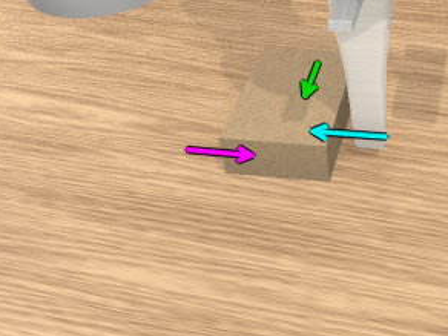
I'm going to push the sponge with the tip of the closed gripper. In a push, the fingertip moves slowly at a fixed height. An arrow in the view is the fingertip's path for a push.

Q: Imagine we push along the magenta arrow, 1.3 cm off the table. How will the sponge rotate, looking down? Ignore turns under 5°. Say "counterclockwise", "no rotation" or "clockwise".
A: counterclockwise
